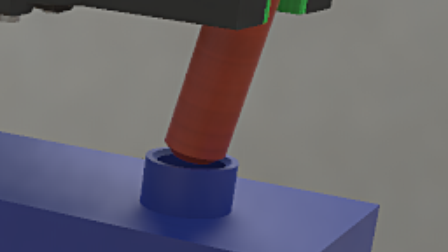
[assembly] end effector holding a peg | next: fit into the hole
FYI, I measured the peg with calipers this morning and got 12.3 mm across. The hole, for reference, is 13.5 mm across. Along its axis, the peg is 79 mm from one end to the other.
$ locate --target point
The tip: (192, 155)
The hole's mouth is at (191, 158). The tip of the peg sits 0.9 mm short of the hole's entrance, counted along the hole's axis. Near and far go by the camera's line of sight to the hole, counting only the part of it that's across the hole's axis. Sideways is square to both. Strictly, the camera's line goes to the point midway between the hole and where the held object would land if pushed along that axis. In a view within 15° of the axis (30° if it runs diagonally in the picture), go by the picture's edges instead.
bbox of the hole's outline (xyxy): [157, 149, 226, 167]

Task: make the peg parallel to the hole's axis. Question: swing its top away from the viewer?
yes

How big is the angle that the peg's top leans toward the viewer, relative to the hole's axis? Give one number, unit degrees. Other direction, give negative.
6
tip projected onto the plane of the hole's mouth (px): (191, 159)
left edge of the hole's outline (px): (157, 154)

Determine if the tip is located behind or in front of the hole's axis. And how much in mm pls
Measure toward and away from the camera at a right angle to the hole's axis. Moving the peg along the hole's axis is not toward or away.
in front, 1.2 mm

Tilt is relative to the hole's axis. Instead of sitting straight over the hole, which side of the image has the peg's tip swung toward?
Left

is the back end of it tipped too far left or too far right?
right
